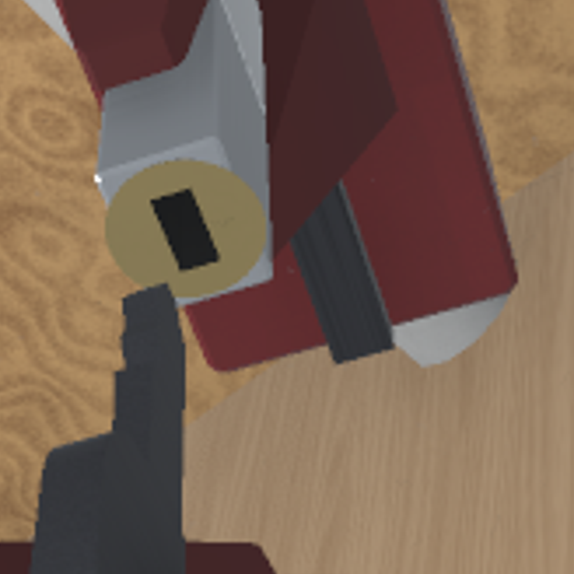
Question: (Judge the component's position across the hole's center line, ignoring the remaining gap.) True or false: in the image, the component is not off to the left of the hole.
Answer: False
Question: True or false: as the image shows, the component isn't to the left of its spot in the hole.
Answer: False
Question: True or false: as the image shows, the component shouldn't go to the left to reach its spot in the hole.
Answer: True
